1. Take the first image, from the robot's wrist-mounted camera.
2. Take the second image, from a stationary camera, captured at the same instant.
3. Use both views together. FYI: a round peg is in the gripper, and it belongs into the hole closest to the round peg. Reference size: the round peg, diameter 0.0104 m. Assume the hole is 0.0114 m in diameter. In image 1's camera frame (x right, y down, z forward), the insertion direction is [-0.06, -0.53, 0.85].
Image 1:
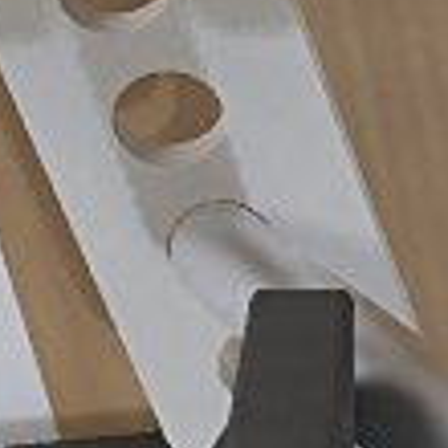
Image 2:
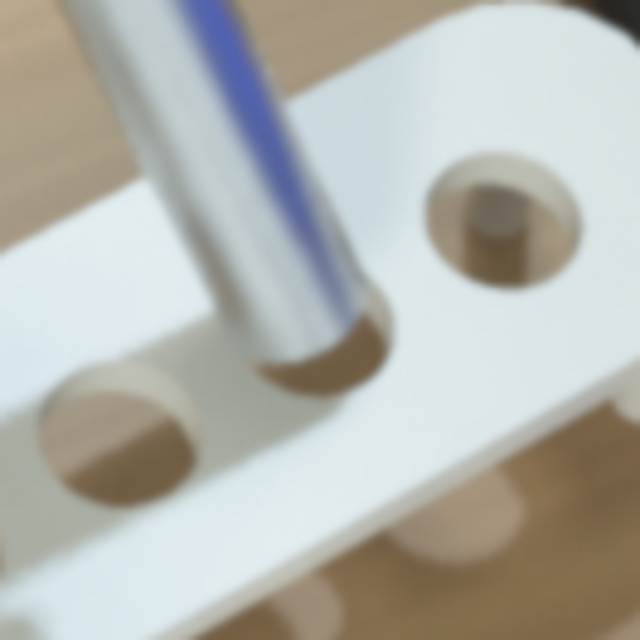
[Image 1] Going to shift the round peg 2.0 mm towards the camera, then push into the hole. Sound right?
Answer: Not yet. That move goes the wrong way. Swing the round peg's tail end 15° left and 22° away from the camera, pivoting on its tip. Shift the round peg 2.0 mm away from the camera. Then push it straight in.
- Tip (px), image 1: (219, 252)
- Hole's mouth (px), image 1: (220, 246)
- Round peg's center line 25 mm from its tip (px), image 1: (289, 309)
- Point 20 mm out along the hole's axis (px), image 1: (218, 361)
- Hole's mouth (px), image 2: (314, 325)
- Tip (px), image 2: (294, 302)
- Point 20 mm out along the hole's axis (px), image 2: (354, 170)
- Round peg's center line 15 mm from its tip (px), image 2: (225, 161)
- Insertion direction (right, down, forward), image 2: [-0.06, 0.46, 0.89]
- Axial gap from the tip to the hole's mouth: 4.0 mm
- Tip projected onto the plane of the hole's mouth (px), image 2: (287, 331)
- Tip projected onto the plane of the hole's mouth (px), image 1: (219, 230)
